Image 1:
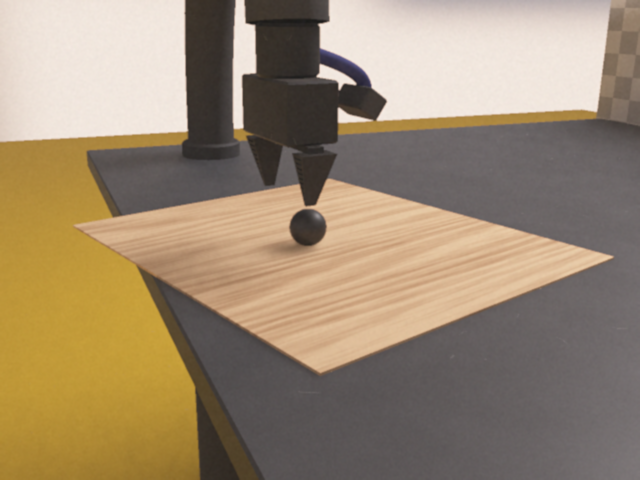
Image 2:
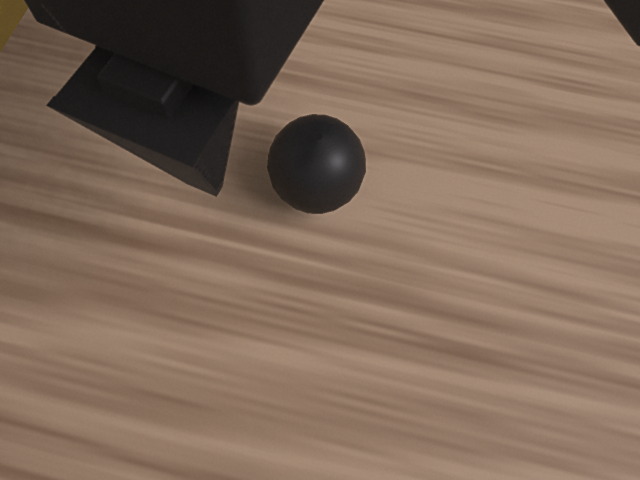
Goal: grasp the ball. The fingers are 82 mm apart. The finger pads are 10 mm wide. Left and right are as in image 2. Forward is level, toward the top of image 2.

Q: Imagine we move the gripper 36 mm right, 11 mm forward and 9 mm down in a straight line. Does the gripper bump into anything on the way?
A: No.
